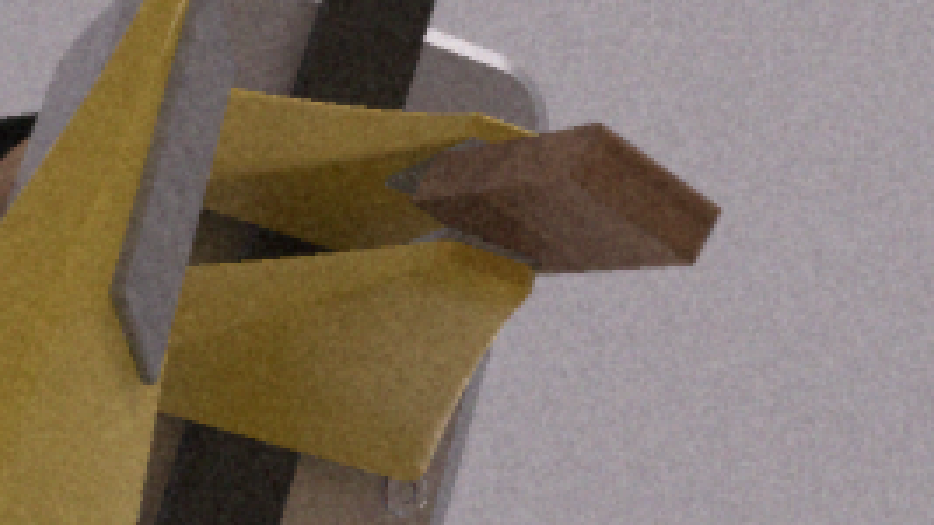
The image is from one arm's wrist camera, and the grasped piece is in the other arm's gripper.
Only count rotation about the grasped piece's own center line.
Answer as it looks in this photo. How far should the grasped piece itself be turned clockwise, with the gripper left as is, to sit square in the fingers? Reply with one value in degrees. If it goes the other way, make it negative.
-14

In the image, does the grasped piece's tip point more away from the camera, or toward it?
toward
